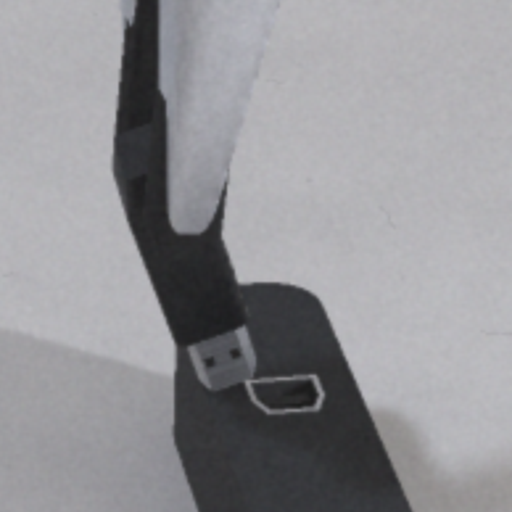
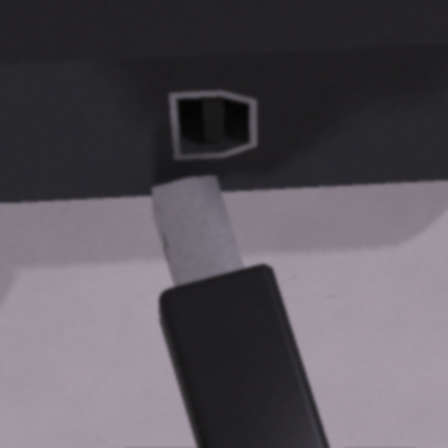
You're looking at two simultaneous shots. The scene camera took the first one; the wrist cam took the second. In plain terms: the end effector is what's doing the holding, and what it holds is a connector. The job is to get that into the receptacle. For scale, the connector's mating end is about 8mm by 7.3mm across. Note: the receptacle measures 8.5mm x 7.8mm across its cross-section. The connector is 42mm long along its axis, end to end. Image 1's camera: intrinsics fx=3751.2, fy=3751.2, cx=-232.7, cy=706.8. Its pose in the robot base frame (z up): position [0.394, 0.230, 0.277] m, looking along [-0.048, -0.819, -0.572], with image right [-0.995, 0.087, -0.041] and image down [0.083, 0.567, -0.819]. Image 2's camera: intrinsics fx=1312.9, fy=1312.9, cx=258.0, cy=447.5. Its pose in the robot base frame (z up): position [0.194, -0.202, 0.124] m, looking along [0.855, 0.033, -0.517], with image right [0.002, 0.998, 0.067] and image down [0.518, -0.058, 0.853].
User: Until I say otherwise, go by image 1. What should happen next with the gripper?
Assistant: Swing the connector's rear end 15.4 degrees to the right and 17.4 degrees further from the camera, pivoting on its leading end. Shift the connector 0.80 cm to the right and 0.22 cm nearer to the camera. Then guide it straight in.
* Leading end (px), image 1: (227, 367)
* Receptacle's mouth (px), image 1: (286, 394)
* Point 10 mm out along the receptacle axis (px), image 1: (289, 329)
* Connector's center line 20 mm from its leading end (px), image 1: (189, 266)
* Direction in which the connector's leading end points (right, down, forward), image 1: [0.34, 0.60, 0.73]
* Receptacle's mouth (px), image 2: (214, 125)
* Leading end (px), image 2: (183, 192)
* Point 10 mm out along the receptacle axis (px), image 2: (219, 195)
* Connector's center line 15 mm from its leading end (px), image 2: (221, 316)
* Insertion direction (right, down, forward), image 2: [-0.07, -0.85, 0.52]
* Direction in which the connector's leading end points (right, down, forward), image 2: [-0.29, -0.94, 0.19]
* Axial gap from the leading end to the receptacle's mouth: 0.27 cm
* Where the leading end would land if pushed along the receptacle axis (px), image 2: (182, 174)
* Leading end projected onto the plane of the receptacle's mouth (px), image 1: (226, 385)
